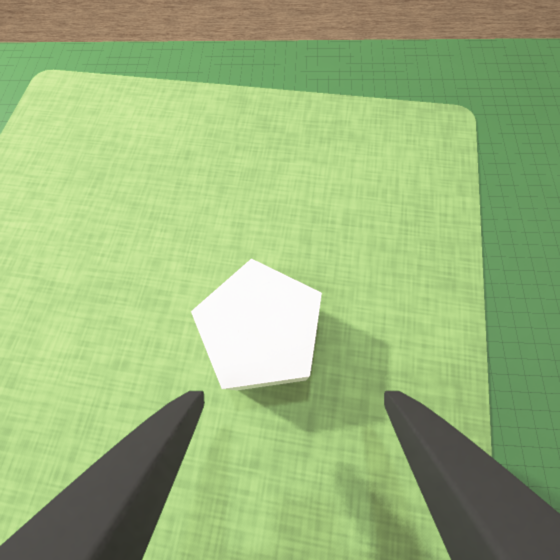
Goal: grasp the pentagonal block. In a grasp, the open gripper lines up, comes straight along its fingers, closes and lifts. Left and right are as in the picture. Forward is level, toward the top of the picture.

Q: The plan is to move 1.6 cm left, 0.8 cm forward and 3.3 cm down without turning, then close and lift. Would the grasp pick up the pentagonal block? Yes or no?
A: Yes
